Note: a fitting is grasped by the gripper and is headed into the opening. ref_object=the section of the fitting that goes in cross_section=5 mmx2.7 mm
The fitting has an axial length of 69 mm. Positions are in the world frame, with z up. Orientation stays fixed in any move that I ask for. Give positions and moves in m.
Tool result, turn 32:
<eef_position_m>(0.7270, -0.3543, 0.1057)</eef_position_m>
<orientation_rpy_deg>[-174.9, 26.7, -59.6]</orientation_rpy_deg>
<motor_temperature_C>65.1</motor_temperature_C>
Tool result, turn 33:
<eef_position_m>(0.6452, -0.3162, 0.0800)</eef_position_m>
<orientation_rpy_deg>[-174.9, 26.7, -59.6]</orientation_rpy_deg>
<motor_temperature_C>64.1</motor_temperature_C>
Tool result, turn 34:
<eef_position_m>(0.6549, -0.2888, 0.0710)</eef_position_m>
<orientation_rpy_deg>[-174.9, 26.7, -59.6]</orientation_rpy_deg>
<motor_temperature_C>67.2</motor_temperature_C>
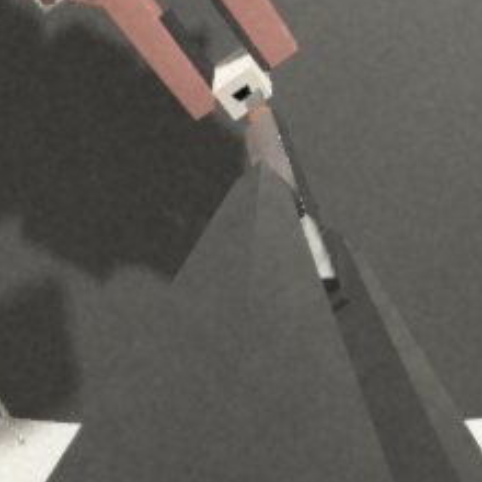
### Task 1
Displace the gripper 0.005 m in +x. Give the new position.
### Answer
(0.6599, -0.2888, 0.0710)

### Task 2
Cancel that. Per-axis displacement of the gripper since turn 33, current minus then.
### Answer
(0.0097, 0.0274, -0.0090)

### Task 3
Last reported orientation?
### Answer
[-174.9, 26.7, -59.6]
